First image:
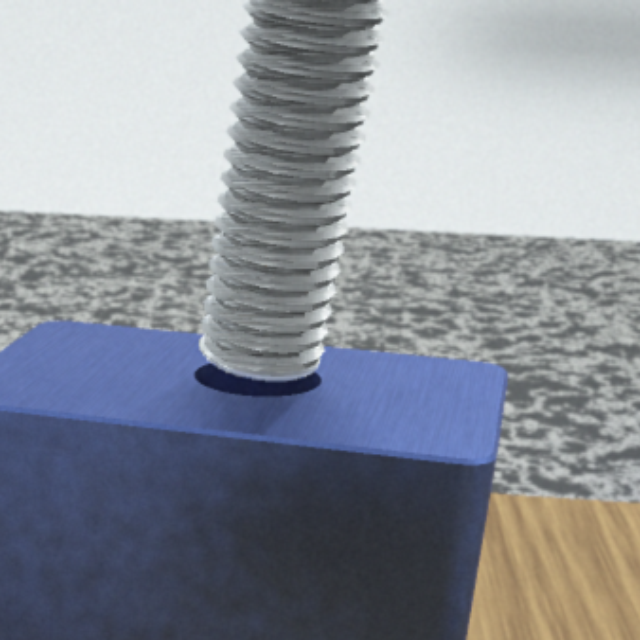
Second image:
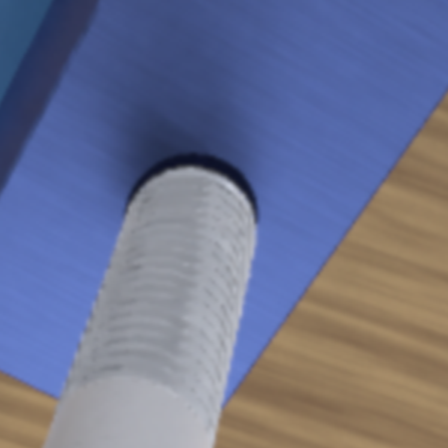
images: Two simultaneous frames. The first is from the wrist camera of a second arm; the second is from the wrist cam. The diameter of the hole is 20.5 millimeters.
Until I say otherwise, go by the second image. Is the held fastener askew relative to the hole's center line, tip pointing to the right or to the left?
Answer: Right
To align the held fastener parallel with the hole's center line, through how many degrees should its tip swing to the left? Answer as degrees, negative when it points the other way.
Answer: 9
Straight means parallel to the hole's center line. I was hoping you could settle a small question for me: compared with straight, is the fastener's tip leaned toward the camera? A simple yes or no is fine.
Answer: Yes
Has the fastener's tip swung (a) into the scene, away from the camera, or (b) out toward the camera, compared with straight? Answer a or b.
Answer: b
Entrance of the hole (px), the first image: (257, 376)
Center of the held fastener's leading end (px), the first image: (259, 356)
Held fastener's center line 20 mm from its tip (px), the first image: (280, 230)
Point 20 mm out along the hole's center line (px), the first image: (265, 247)
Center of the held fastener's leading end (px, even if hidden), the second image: (191, 227)
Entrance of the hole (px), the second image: (190, 217)
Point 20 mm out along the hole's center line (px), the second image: (193, 275)
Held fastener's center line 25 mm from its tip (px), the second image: (168, 309)
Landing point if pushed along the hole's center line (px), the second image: (190, 218)
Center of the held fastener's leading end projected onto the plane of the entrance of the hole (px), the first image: (258, 376)
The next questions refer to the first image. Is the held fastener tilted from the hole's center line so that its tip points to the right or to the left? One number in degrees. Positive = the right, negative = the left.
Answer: -5
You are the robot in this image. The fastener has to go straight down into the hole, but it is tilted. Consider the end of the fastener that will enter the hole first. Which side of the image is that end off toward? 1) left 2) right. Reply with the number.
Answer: 1
